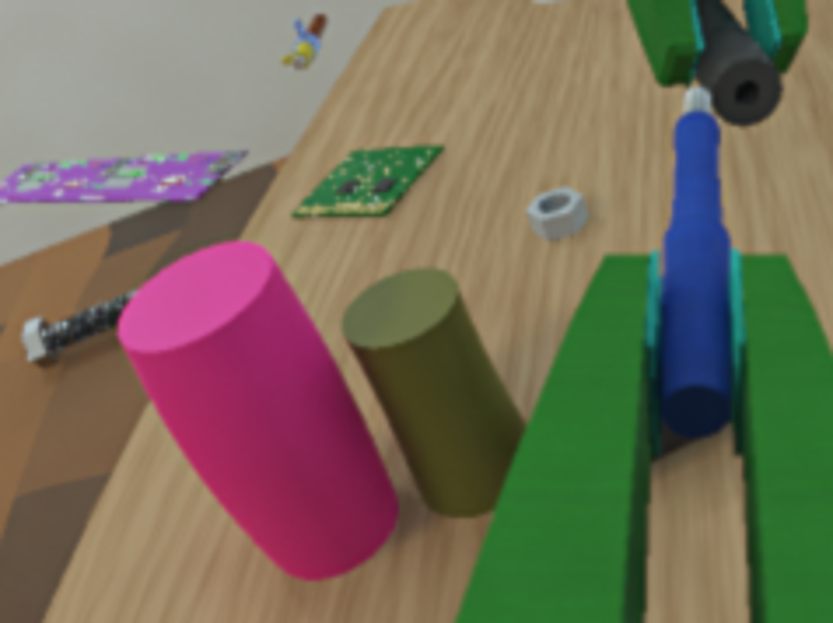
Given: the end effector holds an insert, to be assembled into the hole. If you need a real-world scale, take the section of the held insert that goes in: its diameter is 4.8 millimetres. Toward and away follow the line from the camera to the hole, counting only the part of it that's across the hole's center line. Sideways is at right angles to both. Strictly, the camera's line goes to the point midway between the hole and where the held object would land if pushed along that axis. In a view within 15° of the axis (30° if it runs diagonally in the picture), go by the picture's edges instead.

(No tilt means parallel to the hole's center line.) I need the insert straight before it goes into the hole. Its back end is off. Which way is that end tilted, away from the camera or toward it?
Toward the camera.

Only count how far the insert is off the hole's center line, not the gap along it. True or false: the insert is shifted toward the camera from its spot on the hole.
True

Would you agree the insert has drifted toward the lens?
Yes

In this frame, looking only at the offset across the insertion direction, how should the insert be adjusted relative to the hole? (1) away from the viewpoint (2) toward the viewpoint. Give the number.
1

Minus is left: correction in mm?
8 mm

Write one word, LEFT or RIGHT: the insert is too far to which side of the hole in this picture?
LEFT

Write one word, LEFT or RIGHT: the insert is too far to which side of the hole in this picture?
LEFT

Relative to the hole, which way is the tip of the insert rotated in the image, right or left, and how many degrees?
Right, 10.4 degrees

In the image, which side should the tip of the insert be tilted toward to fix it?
Left
